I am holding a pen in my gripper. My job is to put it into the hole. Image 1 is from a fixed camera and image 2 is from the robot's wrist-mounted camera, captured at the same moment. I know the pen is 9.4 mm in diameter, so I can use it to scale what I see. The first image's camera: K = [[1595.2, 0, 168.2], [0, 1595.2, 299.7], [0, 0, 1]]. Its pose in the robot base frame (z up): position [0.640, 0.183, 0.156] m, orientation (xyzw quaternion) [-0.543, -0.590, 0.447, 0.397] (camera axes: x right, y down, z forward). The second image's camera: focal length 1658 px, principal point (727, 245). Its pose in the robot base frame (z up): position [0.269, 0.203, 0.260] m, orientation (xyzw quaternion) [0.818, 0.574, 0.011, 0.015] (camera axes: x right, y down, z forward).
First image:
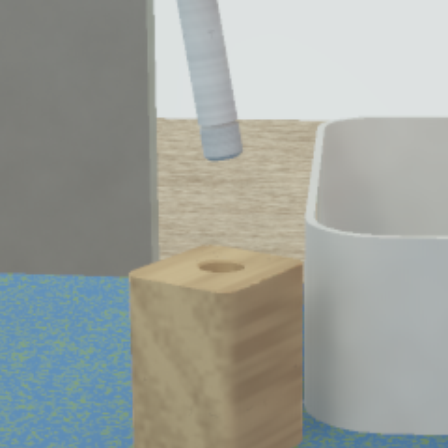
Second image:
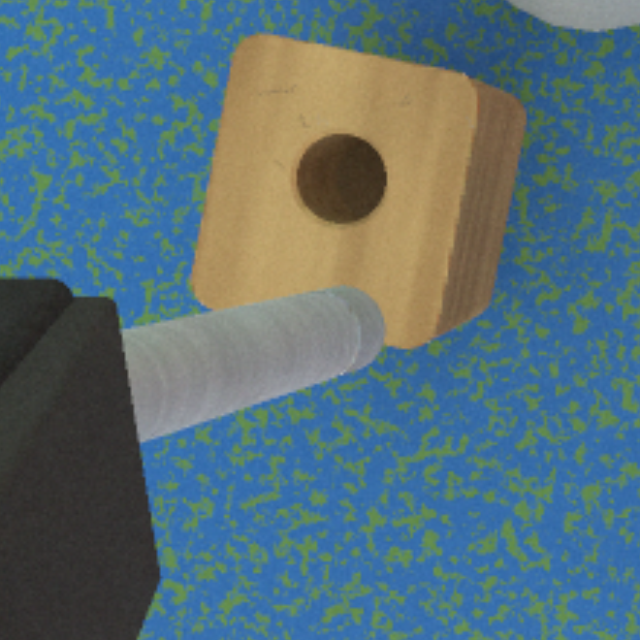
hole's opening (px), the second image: (340, 178)

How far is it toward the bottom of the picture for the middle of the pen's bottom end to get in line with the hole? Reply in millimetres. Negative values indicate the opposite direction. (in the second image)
-16.3

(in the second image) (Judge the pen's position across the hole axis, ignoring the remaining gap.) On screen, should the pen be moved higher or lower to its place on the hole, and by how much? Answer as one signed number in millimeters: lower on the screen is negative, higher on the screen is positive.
+16.3 mm
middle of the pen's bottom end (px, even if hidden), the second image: (347, 327)
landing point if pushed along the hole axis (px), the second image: (404, 306)

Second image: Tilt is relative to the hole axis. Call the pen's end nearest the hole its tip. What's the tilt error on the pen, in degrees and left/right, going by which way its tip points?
10° right

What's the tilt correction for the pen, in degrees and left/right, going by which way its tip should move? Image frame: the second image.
10° left
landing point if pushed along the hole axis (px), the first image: (225, 285)
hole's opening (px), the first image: (222, 265)
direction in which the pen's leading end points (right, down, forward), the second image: [0.17, -0.06, 0.98]
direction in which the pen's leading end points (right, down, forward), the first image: [0.18, 0.96, 0.23]
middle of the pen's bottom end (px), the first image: (224, 157)
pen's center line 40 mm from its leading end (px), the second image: (163, 377)
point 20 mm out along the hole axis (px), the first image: (221, 188)
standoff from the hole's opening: 31.5 mm

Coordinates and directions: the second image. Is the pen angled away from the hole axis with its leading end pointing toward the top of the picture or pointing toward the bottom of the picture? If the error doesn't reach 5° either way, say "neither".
neither

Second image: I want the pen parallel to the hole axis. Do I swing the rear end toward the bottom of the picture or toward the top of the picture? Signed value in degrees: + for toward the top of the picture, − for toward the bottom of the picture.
+1
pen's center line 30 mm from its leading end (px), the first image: (202, 31)
